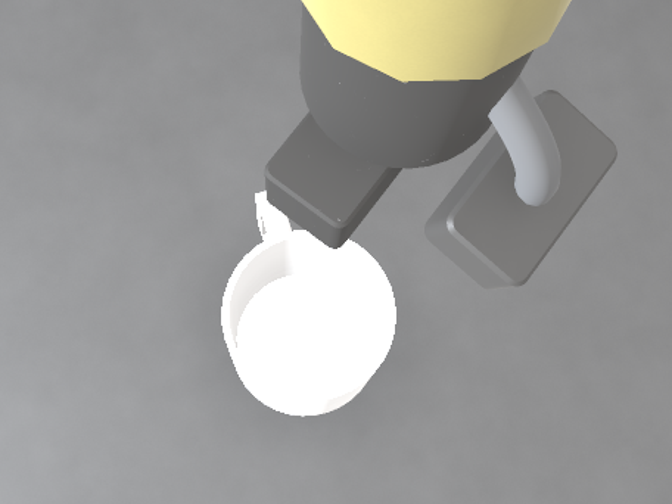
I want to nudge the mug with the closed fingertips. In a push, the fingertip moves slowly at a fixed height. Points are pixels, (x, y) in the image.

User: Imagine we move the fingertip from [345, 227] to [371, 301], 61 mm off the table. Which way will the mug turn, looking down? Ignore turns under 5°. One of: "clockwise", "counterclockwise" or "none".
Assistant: clockwise
